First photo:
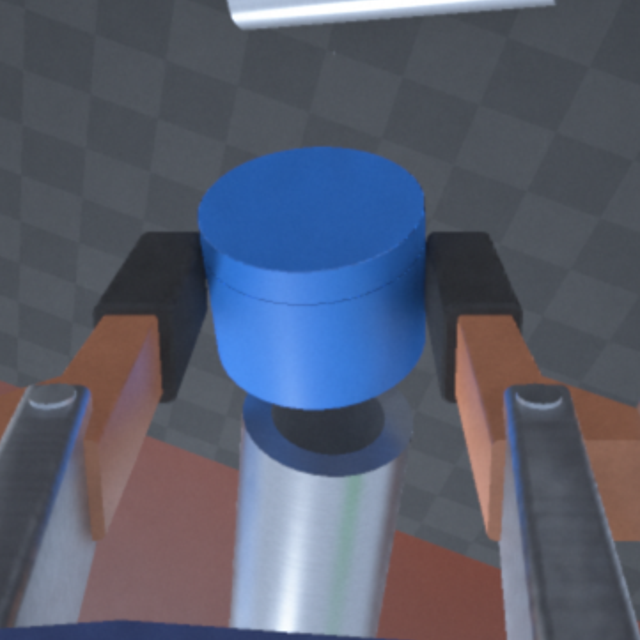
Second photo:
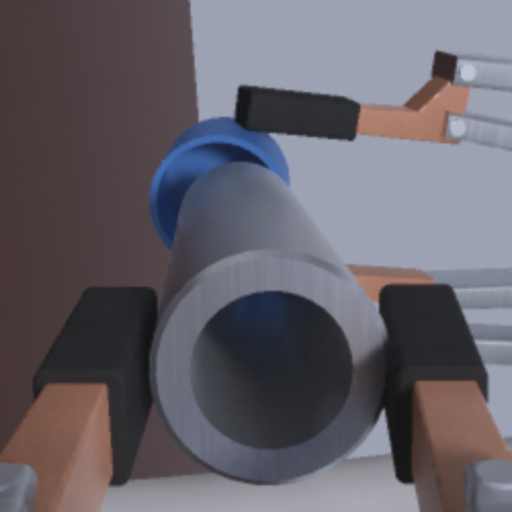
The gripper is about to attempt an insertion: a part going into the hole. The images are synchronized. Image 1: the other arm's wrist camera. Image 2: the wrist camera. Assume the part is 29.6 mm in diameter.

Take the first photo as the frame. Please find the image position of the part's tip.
(328, 413)

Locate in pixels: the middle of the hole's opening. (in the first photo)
(322, 334)

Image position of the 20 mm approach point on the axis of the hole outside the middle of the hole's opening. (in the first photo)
(328, 417)

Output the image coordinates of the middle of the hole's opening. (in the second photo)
(218, 204)

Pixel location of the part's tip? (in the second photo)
(239, 222)

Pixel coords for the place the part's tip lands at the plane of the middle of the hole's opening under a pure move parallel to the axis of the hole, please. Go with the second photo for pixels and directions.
(242, 209)

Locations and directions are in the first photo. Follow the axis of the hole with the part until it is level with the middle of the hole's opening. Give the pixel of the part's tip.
(323, 358)

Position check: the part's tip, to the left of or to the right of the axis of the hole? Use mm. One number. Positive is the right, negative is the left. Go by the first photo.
0.0

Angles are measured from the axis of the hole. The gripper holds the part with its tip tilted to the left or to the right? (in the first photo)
The tip is tilted to the right.

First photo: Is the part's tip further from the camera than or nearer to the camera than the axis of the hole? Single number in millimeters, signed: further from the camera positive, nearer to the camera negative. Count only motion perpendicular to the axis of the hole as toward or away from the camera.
-6.1

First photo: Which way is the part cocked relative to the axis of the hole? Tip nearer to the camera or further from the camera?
Further

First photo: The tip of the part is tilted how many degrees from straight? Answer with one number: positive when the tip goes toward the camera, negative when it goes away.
-3°

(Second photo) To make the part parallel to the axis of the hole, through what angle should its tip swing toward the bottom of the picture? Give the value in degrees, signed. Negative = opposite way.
-8

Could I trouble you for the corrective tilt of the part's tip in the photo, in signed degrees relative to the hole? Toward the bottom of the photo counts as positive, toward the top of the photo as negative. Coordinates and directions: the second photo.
-8°

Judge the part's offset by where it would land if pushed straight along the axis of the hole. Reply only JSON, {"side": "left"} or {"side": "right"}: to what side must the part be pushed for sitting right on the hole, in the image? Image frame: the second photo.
{"side": "left"}
